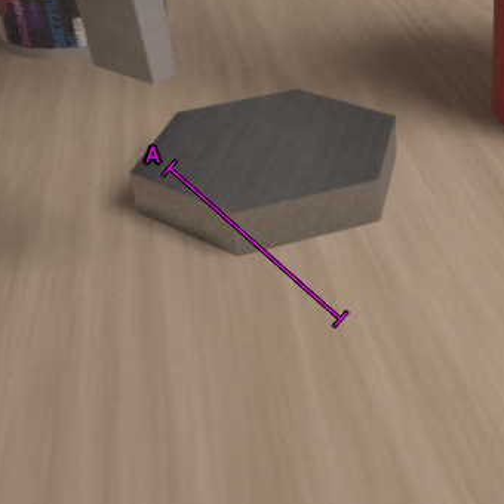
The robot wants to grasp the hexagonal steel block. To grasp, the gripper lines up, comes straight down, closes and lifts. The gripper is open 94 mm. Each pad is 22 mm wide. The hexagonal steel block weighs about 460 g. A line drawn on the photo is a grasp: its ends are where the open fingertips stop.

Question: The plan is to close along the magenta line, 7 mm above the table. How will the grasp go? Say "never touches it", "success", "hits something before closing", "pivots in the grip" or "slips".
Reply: hits something before closing
